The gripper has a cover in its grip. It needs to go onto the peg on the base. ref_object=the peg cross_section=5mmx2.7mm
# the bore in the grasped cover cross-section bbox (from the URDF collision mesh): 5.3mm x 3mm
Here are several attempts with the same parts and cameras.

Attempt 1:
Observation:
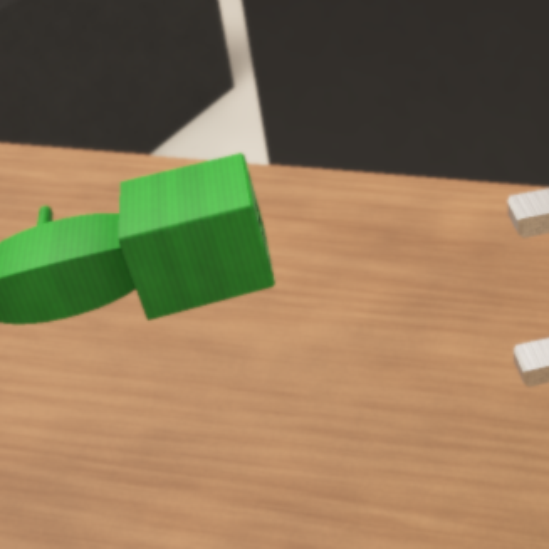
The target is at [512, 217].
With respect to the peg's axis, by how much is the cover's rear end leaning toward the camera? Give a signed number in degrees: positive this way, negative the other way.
-1.9
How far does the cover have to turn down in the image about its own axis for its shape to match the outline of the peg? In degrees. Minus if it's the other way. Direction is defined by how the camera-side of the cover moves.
1.3
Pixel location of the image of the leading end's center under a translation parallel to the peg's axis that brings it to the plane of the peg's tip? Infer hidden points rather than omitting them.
[500, 174]

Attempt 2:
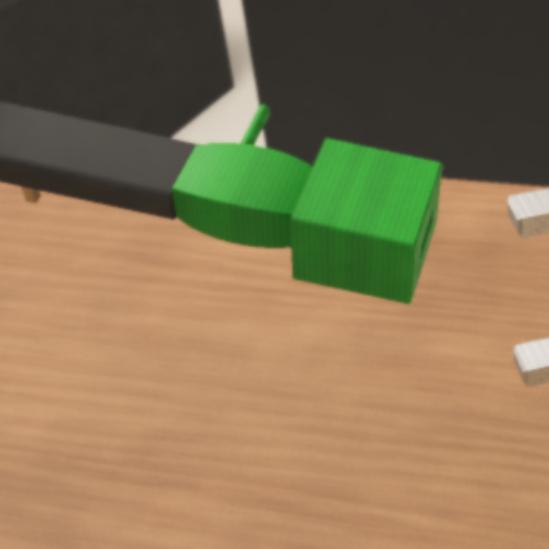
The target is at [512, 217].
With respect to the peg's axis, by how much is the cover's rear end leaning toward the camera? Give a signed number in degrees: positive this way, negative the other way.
-14.6
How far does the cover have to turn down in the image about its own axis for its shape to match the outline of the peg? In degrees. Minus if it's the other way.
-17.5
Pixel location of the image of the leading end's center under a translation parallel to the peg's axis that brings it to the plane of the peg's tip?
[512, 217]

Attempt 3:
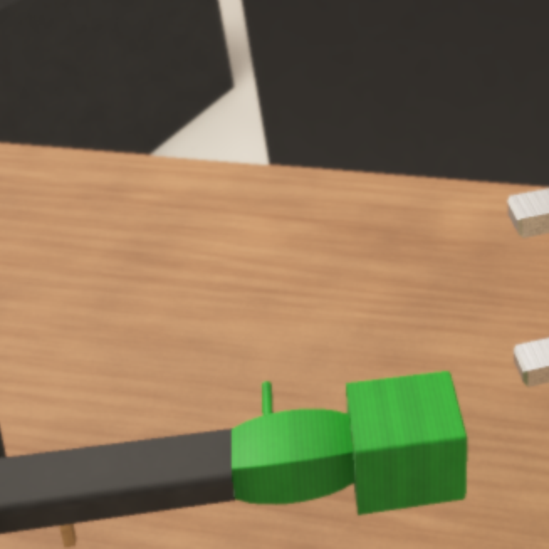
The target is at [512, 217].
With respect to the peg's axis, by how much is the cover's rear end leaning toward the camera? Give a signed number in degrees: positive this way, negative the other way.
-0.1
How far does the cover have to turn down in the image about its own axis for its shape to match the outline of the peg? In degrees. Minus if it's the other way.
-0.6
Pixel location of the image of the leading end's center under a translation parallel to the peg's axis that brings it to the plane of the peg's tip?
[518, 419]

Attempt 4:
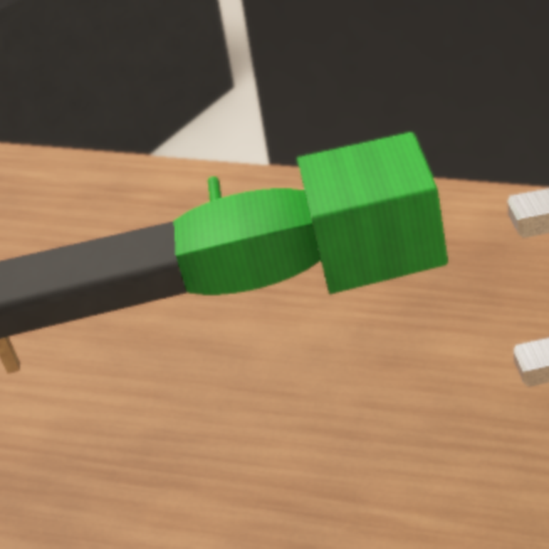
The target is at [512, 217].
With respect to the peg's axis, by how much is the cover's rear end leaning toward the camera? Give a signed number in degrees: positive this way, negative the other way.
-1.8
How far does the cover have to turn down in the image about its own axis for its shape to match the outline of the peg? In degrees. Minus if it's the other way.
-2.3
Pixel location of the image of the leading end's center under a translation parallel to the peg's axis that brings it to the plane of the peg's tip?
[504, 183]

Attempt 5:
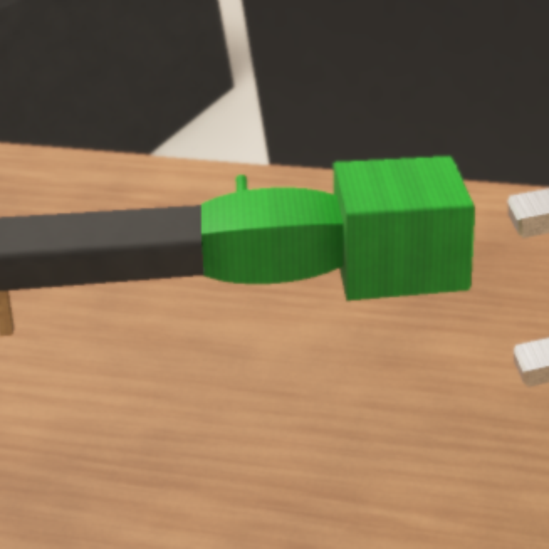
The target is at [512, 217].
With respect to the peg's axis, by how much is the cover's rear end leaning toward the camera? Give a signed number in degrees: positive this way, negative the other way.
1.9
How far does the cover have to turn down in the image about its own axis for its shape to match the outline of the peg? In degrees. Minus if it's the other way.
3.5
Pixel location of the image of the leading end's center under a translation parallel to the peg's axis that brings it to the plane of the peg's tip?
[513, 211]
